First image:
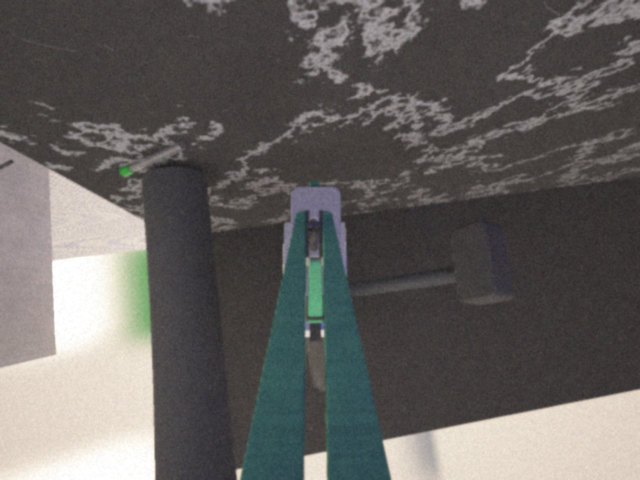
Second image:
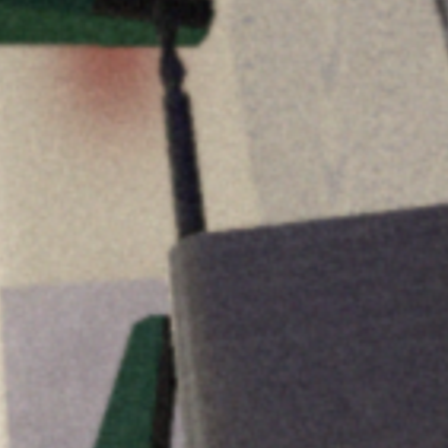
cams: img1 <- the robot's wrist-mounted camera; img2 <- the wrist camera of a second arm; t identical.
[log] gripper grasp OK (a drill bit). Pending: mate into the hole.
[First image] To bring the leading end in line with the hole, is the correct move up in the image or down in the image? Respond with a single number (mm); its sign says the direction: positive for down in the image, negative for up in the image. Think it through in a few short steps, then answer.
Leading end at [313, 247], hole at [313, 221]
Gap along the axis ≈ 10.3 mm
Pushed straight in, it lands at [313, 251]
Its miss has a component of 29.2 px down in the image
Scale that way ≈ 1.93 px/mm
Offset = 29.2 / 1.93 = 15.1 mm
Answer: -15.1

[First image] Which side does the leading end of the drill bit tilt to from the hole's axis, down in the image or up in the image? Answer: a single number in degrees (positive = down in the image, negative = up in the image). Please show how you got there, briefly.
Leading end at [313, 247]
50 mm back along its center line: [314, 225]
If it were straight, that would be at [313, 225]
The difference has a component of 0.2 px up in the image
At about 2.85 px/mm, that's 0.2 / 2.85 = 0.1 mm
Its tail end leans asin(0.1 / 50) = 0° that way
Answer: 0
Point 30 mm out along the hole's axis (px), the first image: [313, 206]
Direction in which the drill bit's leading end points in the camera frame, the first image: [-0.02, 0.18, 0.98]
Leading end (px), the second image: [192, 240]
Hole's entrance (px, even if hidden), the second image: [328, 293]
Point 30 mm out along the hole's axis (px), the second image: [293, 109]
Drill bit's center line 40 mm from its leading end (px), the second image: [166, 13]
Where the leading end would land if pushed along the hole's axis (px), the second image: [200, 308]

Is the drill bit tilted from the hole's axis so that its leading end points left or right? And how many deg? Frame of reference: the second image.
0°
